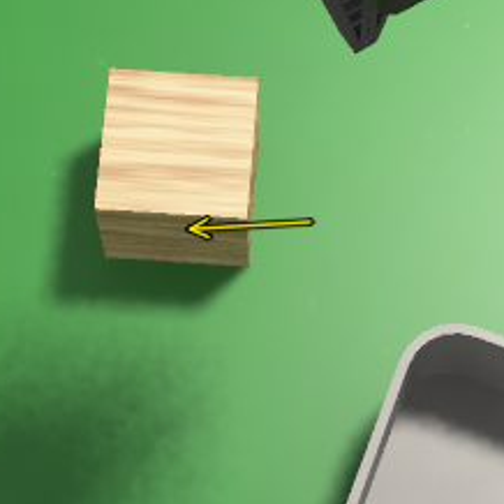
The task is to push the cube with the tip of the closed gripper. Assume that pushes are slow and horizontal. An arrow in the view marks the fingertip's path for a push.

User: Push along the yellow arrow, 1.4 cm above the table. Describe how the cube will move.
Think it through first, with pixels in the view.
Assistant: The push goes from (310, 221) to (190, 229).
In the view, it goes mostly left.
The center of mass is at (180, 169). Projected to the push's height, it's at (182, 182).
The push's line passes below the center of mass.
Pushing left, below the center of mass, turns it clockwise.
Answer: It slides, and turns clockwise by about 40° (seen from above).
